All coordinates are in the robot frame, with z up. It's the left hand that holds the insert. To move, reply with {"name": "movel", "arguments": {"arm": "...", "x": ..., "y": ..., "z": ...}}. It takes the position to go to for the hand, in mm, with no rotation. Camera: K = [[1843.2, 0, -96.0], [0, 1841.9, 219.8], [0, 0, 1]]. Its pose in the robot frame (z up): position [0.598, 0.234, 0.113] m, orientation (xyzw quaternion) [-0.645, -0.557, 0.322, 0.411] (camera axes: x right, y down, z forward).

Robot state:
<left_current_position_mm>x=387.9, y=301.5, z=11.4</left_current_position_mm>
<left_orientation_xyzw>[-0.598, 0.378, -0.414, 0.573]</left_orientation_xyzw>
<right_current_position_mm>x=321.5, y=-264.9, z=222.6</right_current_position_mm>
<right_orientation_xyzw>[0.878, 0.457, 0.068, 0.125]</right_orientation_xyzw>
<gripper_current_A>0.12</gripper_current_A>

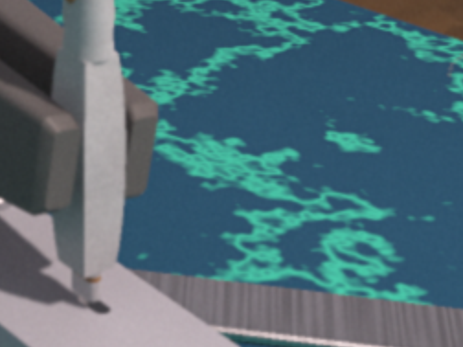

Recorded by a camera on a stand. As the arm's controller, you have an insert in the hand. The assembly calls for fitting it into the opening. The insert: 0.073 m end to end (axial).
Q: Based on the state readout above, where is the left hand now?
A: x=387.9, y=301.5, z=11.4
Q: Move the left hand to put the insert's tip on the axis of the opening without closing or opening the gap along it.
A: {"name": "movel", "arguments": {"arm": "left", "x": 388.2, "y": 302.7, "z": 11.4}}
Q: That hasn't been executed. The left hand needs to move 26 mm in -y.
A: {"name": "movel", "arguments": {"arm": "left", "x": 387.9, "y": 275.5, "z": 11.4}}
